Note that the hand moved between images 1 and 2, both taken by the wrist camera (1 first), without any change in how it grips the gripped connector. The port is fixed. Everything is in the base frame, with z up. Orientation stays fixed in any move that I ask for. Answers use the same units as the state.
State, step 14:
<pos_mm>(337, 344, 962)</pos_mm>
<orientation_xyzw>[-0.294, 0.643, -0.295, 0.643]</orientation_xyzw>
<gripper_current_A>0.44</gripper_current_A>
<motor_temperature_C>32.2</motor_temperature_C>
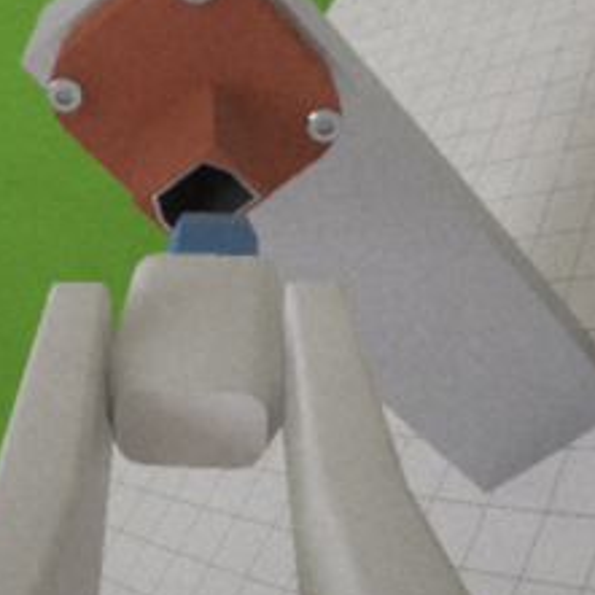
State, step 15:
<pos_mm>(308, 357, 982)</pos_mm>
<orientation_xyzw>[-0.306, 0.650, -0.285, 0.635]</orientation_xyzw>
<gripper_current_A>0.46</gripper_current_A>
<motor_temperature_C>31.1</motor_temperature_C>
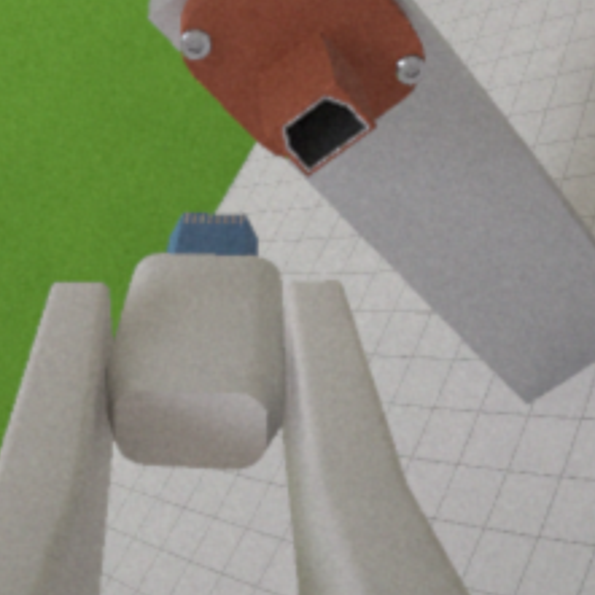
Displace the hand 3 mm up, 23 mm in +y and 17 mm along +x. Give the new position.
(325, 380, 985)
